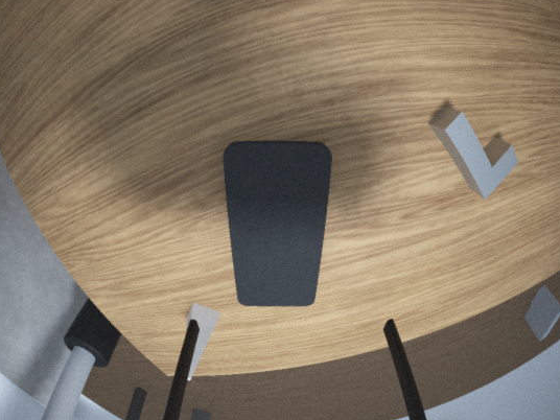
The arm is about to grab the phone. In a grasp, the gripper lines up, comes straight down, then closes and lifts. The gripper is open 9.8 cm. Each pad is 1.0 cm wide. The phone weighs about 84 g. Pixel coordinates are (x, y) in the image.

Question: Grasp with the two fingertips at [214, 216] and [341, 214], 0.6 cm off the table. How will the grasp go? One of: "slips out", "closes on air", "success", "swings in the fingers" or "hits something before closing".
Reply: success
